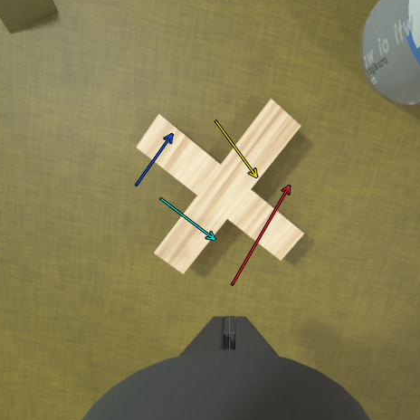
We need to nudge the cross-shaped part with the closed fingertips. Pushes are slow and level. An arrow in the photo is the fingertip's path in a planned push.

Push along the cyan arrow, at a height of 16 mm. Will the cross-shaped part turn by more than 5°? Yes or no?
Yes

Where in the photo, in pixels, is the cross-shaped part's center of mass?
(224, 191)

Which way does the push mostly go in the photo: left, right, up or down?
right
